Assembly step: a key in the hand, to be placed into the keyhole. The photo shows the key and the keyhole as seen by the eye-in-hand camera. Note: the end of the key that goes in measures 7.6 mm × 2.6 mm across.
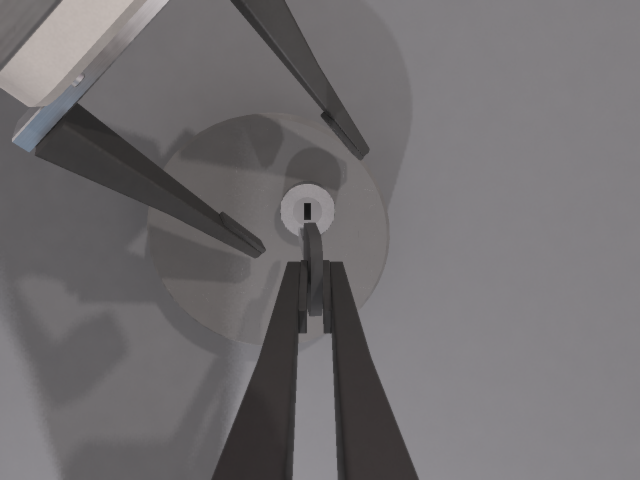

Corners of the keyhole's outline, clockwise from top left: [304, 202], [310, 202], [310, 220], [304, 220]
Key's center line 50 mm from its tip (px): [313, 273]
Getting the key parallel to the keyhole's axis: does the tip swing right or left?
Right
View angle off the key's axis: 16°
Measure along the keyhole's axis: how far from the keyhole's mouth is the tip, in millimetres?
Hard to tell when looking along the axis: about 1 to 23 mm. A look from the side would settle it.
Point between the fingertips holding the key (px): [315, 271]
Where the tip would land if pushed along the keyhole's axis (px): [302, 218]
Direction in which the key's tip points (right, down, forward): [-0.11, -0.29, 0.95]
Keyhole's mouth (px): [307, 211]
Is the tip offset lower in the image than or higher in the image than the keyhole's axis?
Lower
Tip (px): [301, 230]
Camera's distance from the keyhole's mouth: 20.5 cm
